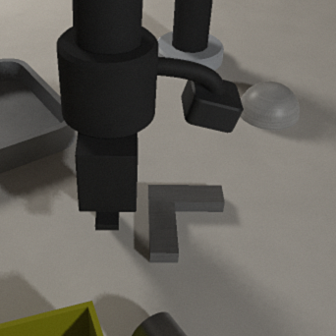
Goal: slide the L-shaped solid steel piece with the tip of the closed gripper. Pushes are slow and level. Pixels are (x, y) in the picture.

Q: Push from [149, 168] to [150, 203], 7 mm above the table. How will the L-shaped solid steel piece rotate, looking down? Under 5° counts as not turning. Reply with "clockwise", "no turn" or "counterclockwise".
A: counterclockwise
